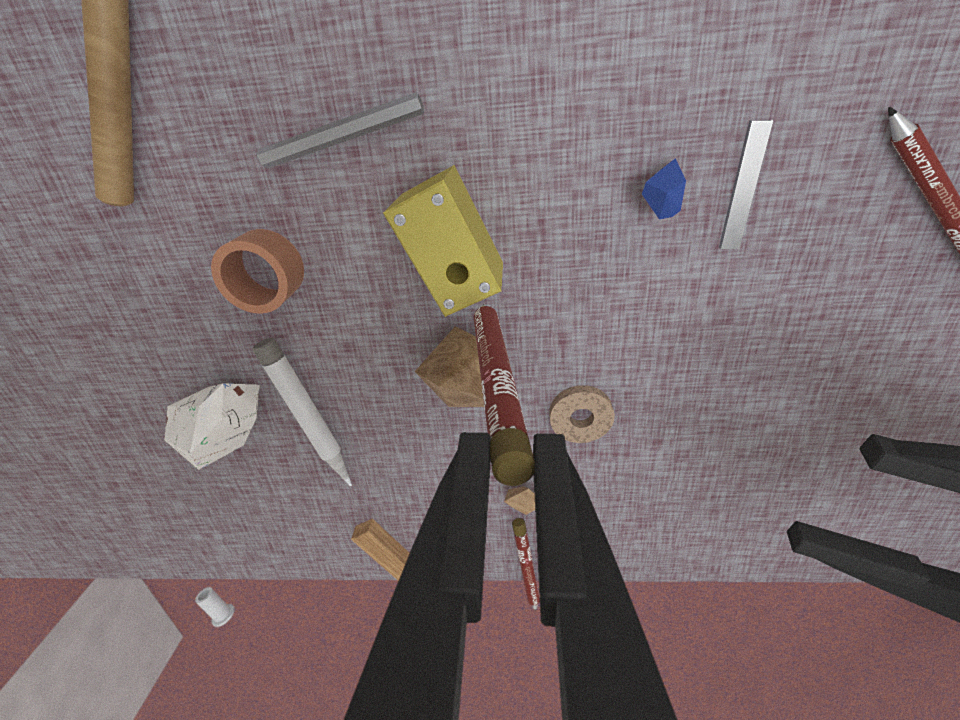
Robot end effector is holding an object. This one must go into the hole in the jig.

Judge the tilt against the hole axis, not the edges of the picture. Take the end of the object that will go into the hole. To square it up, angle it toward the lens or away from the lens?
Toward the lens
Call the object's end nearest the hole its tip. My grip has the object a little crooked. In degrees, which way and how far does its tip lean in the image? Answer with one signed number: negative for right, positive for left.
6°
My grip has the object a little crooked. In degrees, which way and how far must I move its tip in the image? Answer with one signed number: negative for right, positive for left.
-6°
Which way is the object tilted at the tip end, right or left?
Left
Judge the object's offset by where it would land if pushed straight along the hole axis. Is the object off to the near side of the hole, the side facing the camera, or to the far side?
far
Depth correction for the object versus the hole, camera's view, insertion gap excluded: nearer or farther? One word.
nearer
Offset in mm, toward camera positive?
-5.9 mm
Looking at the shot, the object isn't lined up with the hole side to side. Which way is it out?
Right
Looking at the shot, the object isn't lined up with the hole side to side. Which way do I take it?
Left
